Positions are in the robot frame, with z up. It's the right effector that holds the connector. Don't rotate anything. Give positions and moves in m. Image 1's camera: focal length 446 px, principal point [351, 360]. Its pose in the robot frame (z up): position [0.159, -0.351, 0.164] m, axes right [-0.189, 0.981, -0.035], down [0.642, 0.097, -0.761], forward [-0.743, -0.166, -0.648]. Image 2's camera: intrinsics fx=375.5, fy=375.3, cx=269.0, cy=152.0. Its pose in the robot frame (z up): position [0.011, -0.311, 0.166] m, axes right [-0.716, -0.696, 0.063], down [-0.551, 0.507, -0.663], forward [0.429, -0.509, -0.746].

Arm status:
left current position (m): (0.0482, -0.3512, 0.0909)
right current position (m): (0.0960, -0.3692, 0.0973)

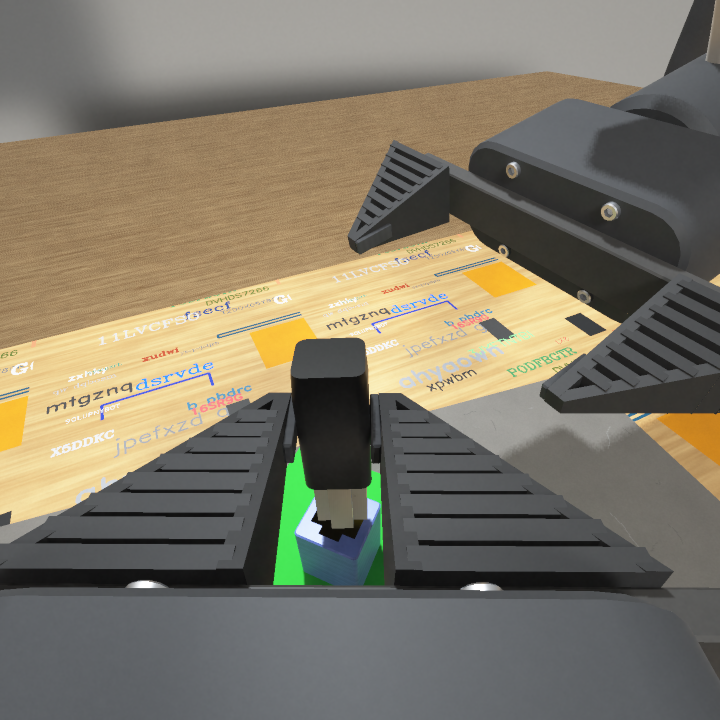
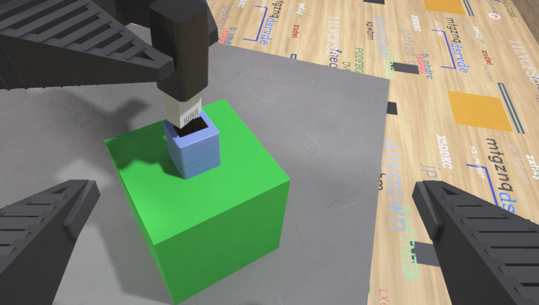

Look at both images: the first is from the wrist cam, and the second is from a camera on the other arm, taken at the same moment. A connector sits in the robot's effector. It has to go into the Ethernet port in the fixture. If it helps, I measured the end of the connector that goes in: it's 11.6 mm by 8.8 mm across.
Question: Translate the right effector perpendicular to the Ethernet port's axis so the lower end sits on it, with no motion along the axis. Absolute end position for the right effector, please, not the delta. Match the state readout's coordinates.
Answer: (0.0953, -0.3709, 0.0973)
